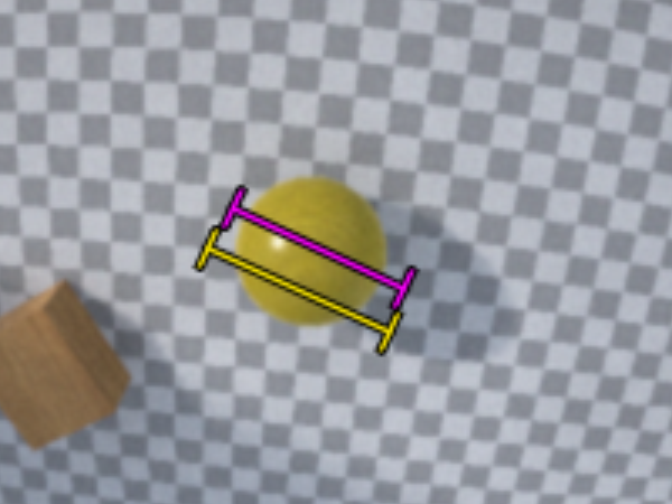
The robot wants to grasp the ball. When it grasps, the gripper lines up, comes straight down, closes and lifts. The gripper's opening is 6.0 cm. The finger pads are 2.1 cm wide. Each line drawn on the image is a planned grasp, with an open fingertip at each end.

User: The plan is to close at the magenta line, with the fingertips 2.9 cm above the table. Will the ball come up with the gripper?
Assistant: Yes
